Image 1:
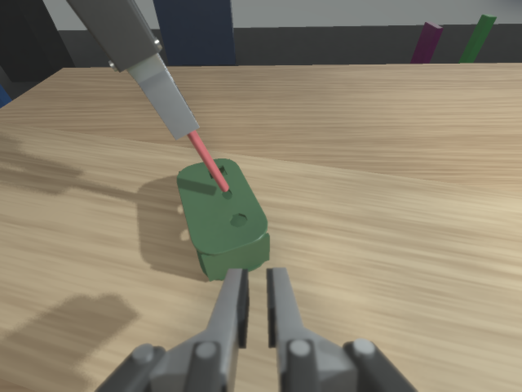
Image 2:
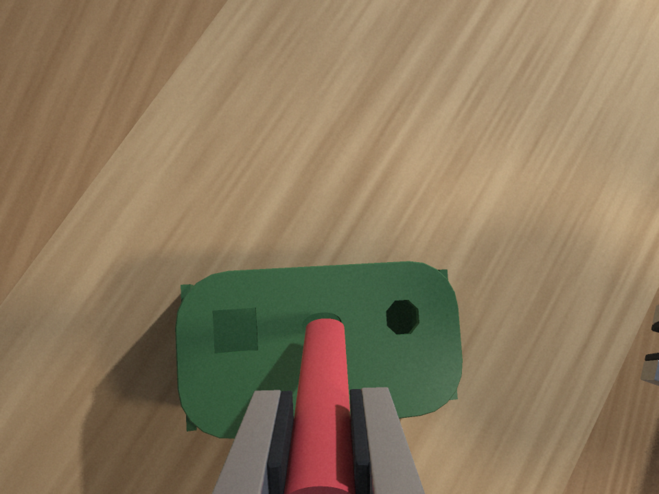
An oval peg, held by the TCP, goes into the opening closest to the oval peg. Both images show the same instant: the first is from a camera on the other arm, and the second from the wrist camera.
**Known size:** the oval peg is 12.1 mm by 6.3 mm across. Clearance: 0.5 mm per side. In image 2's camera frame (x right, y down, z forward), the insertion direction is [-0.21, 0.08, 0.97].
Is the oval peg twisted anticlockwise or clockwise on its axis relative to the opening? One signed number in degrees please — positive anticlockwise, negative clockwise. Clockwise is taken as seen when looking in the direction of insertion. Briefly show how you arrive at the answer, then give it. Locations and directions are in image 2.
Across its leading end, its midline runs from (306, 328) to (343, 327)
Matched to the opening, that would run from (306, 328) to (343, 327)
So it's rolled about 0°
=> 0
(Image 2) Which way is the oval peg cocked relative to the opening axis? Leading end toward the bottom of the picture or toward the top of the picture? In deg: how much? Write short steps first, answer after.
Leading end at (325, 328)
50 mm back along its center line: (322, 413)
If it were straight, that would be at (371, 343)
The difference has a component of 71.4 px toward the bottom of the picture
At about 4.67 px/mm, that's 71.4 / 4.67 = 15.3 mm
Its back end leans asin(15.3 / 50) = 18° that way, so its leading end points toward the top of the picture
=> 18° up
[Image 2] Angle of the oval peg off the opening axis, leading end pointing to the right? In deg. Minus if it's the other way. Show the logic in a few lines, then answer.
Leading end at (325, 328)
50 mm back along its center line: (322, 413)
If it were straight, that would be at (371, 343)
The difference has a component of 45.4 px to the left
At about 4.46 px/mm, that's 45.4 / 4.46 = 10.2 mm
Its back end leans asin(10.2 / 50) = 12° that way, so its leading end points to the right
=> 12
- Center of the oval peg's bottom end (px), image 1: (224, 187)
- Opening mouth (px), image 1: (226, 193)
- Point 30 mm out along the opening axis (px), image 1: (221, 162)
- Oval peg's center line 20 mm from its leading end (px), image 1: (211, 166)
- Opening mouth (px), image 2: (322, 323)
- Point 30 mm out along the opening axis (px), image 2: (344, 330)
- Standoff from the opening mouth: 6.3 mm
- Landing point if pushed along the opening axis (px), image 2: (321, 326)
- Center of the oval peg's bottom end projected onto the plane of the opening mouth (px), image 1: (225, 193)
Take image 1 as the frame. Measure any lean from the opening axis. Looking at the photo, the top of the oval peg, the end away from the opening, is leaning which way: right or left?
left
